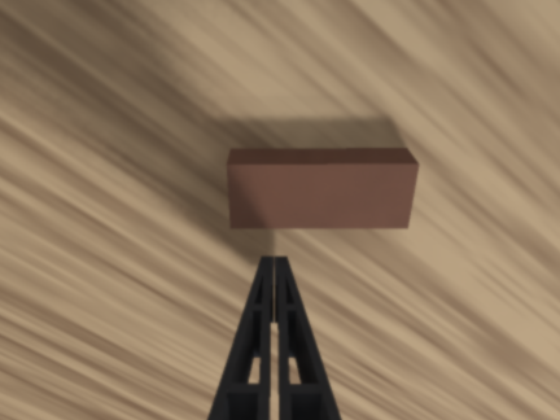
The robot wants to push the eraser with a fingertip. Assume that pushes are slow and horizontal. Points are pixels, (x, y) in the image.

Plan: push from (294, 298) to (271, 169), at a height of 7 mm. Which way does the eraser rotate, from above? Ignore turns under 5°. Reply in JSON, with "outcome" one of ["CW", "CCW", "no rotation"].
{"outcome": "CW"}
